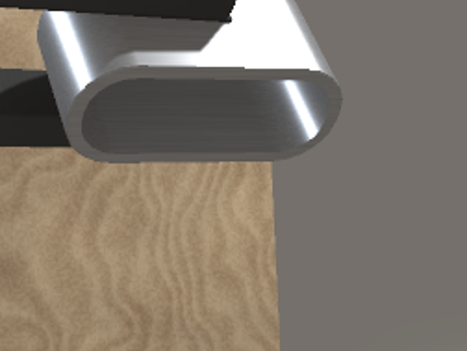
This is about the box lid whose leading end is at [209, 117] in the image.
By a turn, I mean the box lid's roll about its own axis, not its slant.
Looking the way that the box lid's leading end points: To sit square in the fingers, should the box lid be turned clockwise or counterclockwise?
Counterclockwise

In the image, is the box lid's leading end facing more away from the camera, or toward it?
Toward
